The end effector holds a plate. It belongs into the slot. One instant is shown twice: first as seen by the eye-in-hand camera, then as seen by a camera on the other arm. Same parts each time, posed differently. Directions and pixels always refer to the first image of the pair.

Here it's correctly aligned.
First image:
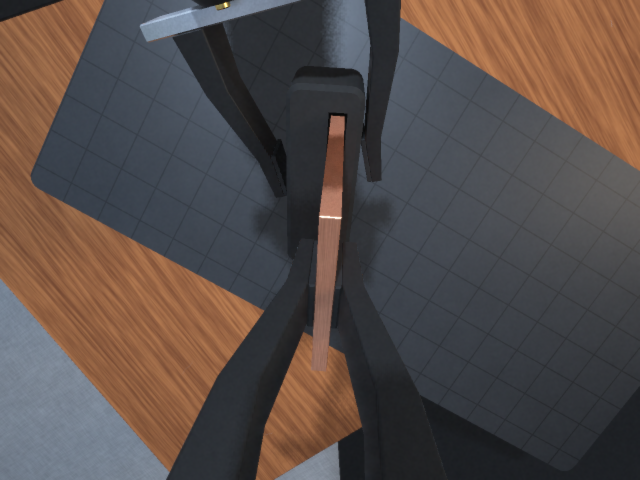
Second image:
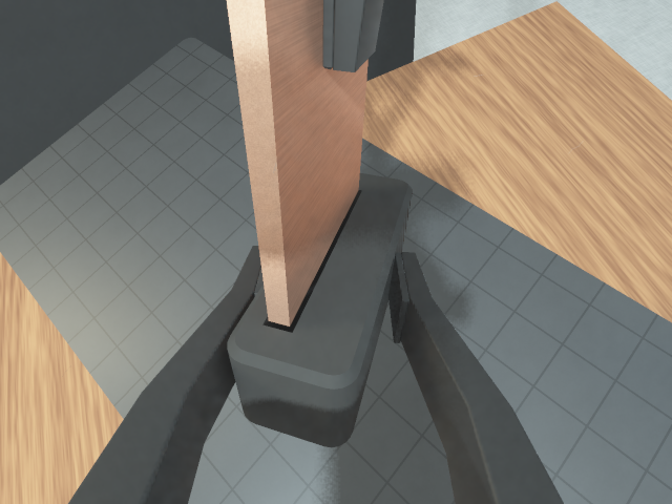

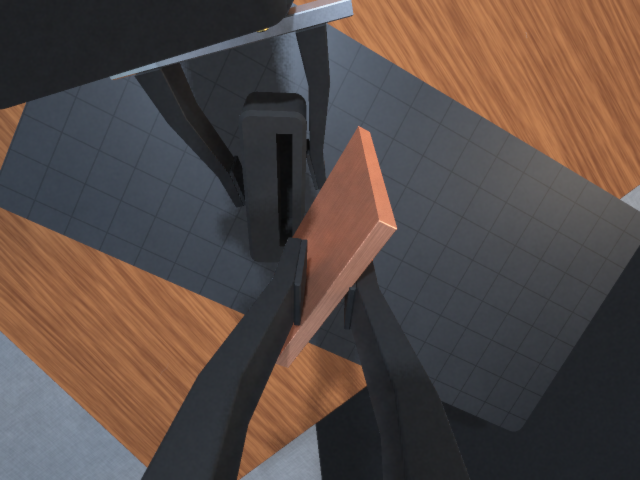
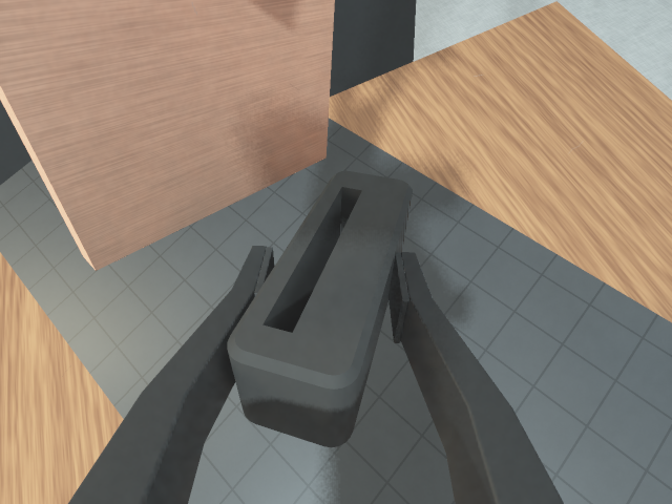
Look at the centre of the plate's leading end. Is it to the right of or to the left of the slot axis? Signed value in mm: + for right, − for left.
19.9
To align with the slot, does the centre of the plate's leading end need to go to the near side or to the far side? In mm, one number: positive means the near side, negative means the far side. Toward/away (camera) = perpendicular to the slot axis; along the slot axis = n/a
-14.8
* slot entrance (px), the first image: (285, 196)
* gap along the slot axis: 20.6 mm

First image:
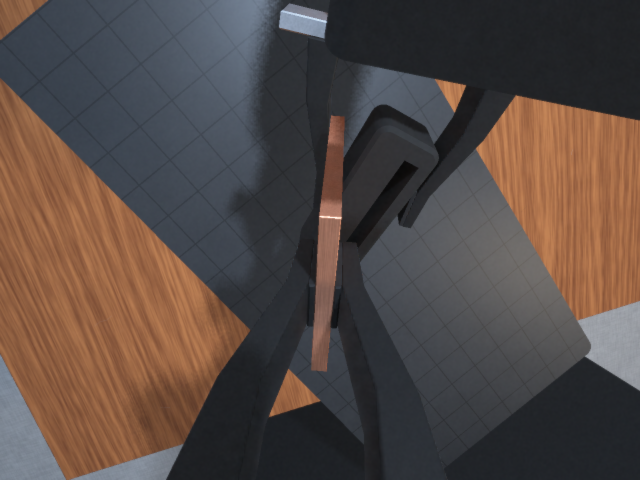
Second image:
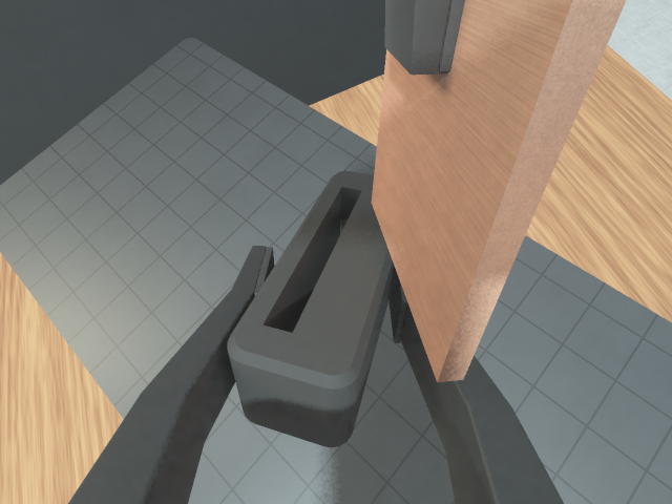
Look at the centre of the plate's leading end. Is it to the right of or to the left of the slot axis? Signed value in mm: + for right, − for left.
-17.7
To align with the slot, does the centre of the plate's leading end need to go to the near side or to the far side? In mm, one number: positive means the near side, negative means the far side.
-20.4
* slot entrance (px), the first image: (370, 219)
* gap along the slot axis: 4.3 mm

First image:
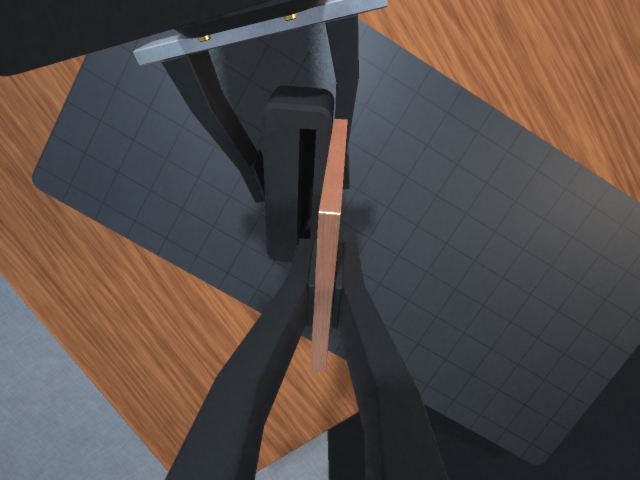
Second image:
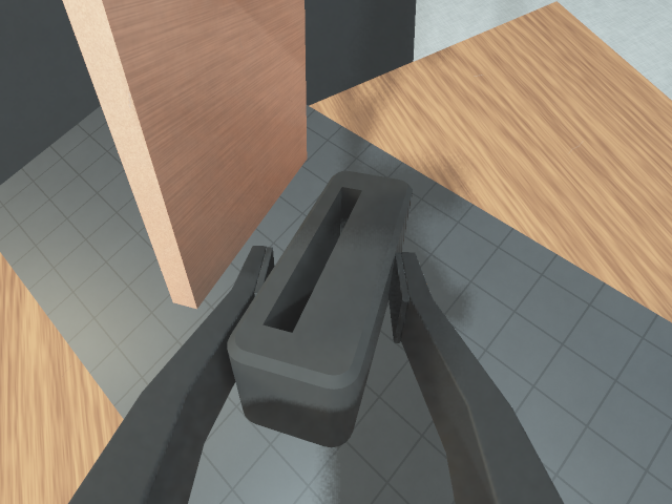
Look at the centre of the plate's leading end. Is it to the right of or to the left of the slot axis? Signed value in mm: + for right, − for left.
13.8
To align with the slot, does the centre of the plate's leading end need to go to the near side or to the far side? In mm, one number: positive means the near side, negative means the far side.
-12.3
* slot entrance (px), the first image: (305, 194)
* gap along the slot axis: 14.5 mm

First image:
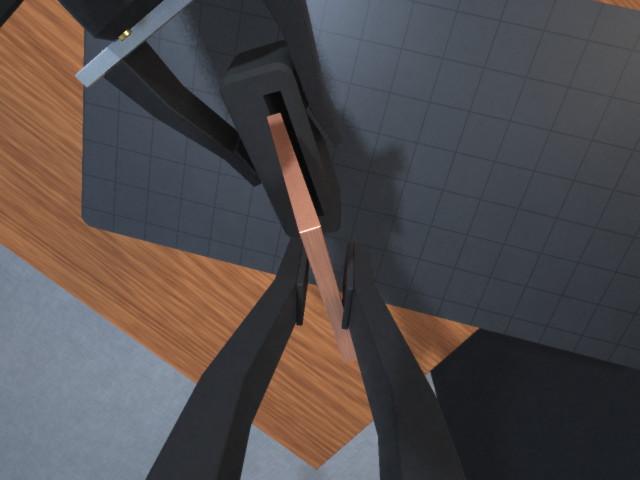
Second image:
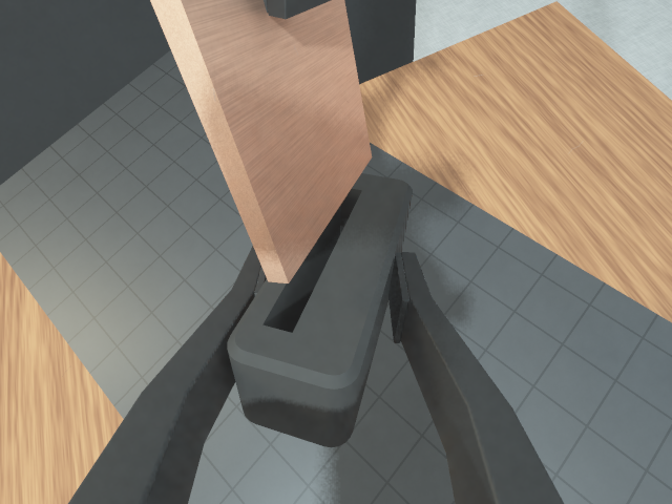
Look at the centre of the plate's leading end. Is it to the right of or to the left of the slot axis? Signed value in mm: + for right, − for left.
0.0
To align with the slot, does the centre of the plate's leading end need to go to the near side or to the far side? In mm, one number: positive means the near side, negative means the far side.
3.2
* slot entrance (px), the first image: (297, 163)
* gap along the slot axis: 11.2 mm
